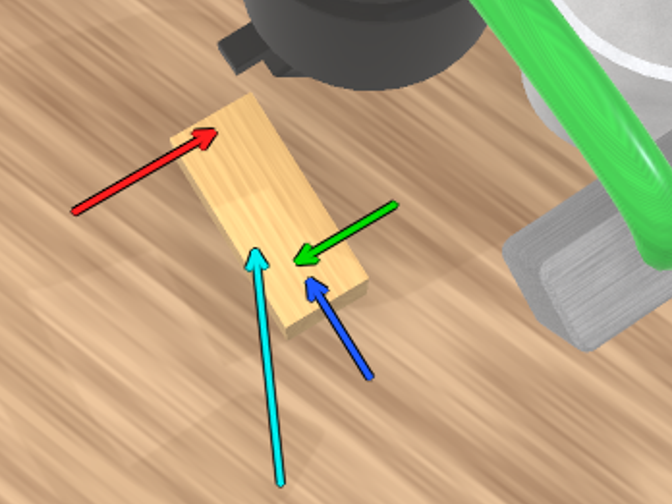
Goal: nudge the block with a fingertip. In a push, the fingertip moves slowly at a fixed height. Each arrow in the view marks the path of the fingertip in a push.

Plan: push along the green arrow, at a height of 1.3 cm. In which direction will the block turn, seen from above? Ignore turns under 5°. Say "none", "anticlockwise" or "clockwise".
clockwise
